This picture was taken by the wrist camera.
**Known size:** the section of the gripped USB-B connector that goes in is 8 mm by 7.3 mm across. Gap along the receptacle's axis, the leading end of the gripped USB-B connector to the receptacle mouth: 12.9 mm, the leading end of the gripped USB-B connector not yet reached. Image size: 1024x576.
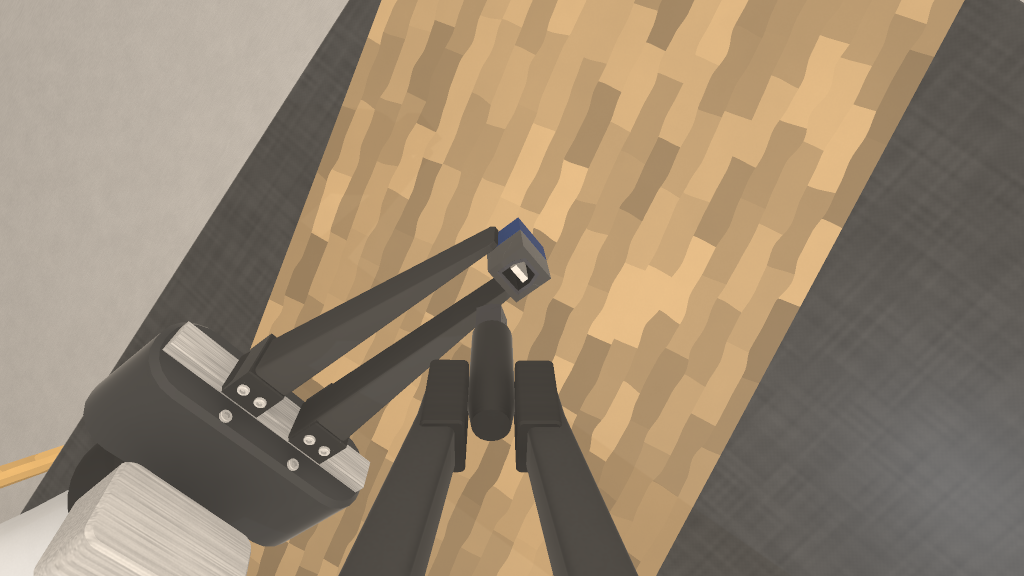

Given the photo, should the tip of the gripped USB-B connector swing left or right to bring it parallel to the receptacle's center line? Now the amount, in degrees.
Left, 2 degrees
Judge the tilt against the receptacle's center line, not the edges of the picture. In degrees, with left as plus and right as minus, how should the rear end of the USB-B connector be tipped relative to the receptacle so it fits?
-2°
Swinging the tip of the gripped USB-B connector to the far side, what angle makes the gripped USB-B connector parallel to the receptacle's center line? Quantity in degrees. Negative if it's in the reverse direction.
-1
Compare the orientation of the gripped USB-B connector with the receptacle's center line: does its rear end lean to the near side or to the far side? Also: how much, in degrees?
Near side, 1 degree
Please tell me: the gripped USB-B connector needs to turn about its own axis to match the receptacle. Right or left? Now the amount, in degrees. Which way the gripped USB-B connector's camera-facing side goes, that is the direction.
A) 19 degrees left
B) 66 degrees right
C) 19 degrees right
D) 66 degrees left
A
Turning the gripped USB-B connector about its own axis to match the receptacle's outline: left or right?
Left
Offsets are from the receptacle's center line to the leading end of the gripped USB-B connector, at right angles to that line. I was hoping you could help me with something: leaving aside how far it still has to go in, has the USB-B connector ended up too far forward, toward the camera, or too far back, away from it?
back
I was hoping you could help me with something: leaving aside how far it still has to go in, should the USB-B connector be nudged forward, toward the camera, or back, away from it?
forward
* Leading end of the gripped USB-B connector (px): (492, 314)
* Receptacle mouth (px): (519, 275)
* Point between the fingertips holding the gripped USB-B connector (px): (491, 383)
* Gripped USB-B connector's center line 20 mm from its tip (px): (491, 352)
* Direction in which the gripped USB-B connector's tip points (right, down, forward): [-0.02, -0.47, 0.88]
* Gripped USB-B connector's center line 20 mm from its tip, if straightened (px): (494, 353)
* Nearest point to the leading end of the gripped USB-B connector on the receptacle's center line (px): (522, 295)
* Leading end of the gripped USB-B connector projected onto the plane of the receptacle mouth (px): (491, 293)
